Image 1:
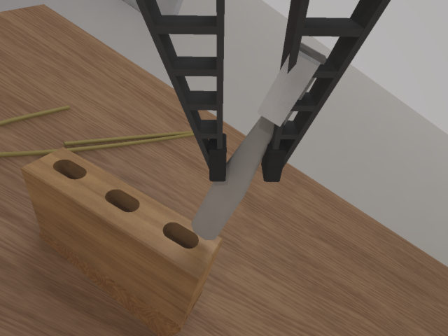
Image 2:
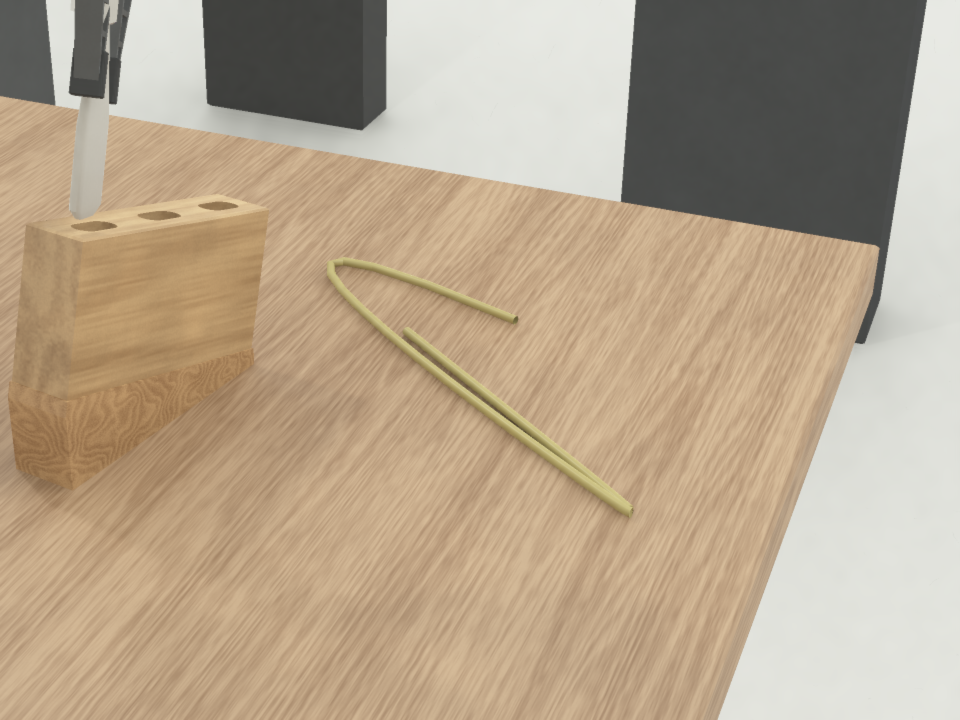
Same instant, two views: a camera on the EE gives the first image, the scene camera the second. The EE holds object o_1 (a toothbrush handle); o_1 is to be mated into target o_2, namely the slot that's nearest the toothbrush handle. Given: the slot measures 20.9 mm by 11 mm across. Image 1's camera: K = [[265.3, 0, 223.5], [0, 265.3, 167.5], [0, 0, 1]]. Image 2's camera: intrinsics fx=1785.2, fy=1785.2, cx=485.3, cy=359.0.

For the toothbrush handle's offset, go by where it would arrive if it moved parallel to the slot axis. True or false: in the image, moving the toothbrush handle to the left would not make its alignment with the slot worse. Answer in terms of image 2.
False
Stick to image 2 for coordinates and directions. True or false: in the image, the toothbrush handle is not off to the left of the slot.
False
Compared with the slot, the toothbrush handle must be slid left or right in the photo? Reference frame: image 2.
Right
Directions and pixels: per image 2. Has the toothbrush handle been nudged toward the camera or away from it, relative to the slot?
Toward it
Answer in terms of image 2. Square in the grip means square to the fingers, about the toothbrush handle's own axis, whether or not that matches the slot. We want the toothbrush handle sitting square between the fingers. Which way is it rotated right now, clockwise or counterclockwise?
Right now it's rotated clockwise, by 25°.
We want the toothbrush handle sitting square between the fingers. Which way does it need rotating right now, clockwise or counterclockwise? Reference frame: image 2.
It needs rotating counterclockwise, by 25°.
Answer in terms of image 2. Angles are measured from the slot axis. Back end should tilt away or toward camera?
away
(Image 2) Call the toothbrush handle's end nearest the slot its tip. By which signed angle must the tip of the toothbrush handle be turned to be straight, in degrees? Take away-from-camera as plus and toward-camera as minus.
-10°
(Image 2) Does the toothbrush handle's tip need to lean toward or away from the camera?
It needs to lean toward the camera.
